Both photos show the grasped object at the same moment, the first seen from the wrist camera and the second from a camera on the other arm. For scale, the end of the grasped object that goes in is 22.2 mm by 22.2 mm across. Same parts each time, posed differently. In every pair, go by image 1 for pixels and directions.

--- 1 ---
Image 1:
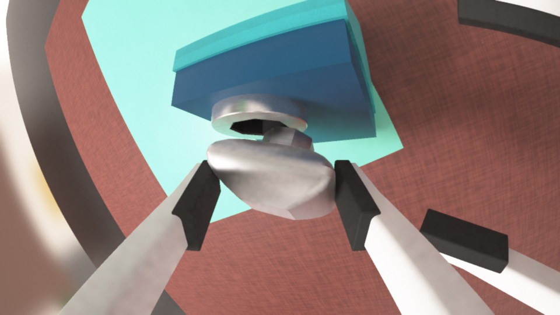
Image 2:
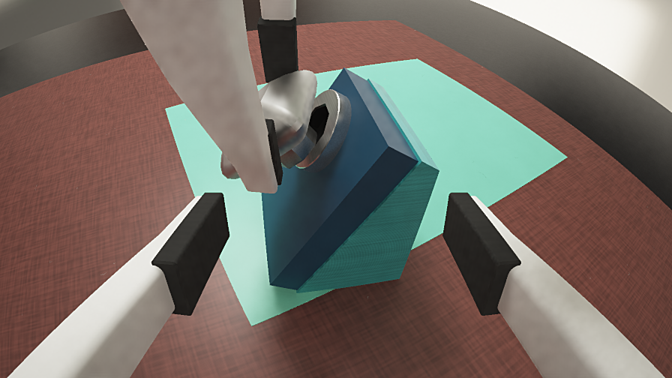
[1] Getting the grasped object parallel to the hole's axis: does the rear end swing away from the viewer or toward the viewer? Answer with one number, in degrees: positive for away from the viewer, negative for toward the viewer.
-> 12
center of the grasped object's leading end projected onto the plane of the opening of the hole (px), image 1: x=290, y=130
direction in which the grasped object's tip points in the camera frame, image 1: [0.29, -0.89, 0.36]

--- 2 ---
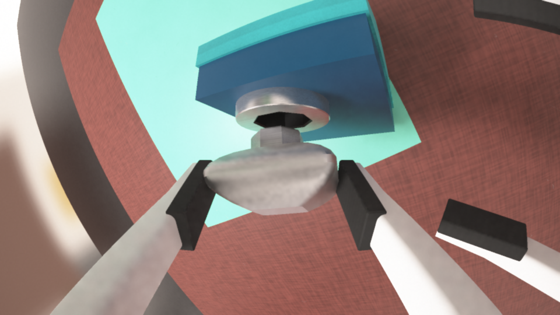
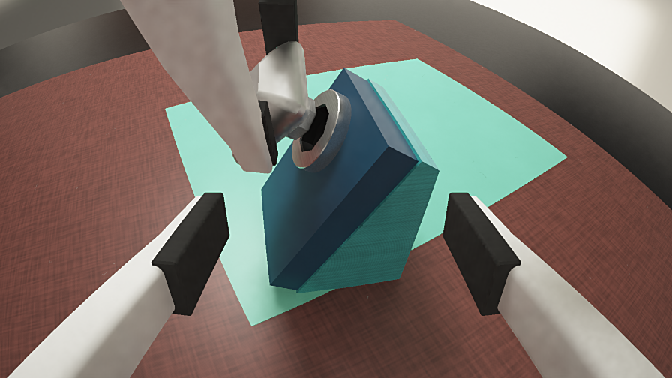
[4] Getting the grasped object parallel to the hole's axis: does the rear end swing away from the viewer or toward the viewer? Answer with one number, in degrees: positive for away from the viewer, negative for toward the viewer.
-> 10
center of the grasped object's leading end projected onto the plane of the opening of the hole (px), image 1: x=277, y=122
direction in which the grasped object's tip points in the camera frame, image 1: [-0.04, -0.94, 0.34]

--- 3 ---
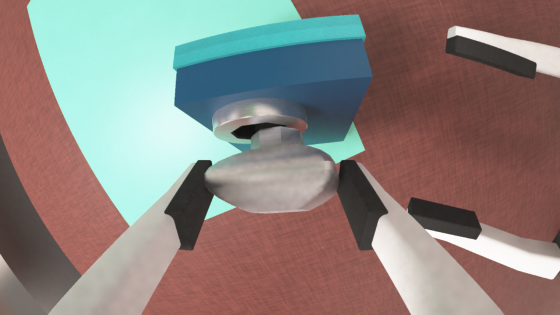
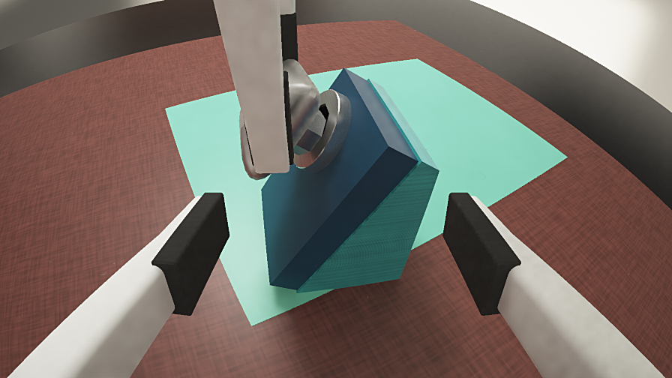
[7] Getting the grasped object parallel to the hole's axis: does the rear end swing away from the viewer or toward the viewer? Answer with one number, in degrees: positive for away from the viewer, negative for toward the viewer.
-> 4
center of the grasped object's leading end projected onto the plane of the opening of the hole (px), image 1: x=277, y=130
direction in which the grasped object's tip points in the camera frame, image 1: [-0.04, -0.97, 0.26]
